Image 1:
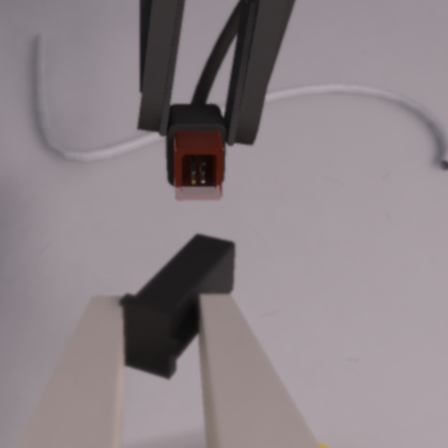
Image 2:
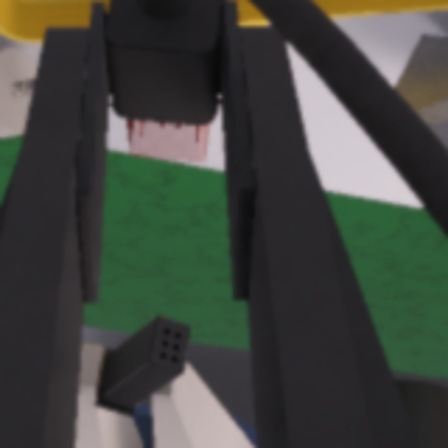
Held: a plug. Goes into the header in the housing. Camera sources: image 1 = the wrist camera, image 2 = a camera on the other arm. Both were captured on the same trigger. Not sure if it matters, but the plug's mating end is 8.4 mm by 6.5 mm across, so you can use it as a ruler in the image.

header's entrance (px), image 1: (199, 174)
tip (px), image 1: (214, 261)
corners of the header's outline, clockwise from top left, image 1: (181, 154), (217, 153), (215, 194), (181, 195)
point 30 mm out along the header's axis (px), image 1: (208, 243)
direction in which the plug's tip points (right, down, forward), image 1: [0.46, -0.45, 0.77]
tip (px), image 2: (171, 343)
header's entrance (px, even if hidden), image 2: (173, 121)
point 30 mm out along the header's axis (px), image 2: (179, 235)
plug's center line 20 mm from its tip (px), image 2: (121, 380)
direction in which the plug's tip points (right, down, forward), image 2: [0.45, -0.53, -0.72]
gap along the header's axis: 50.6 mm
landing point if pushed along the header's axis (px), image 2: (158, 174)
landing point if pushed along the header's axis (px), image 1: (196, 137)
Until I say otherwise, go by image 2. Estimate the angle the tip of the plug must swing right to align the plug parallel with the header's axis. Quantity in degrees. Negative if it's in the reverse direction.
-27
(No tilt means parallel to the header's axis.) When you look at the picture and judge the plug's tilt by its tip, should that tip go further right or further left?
The tip should go further left.
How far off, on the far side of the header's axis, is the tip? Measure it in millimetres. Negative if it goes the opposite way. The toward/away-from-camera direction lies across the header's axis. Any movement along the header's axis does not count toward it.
-8.0
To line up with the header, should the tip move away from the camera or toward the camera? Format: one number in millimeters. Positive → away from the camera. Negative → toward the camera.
8.0
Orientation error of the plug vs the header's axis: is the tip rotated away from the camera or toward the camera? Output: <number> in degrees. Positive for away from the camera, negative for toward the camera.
-6
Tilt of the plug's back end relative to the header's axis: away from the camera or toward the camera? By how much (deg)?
away, 6°
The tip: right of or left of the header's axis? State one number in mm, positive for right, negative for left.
-2.3
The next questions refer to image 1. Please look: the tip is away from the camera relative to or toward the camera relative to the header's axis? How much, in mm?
toward, 8.3 mm
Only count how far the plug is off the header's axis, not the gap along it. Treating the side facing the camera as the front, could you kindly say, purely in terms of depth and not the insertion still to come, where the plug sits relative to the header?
In front of it
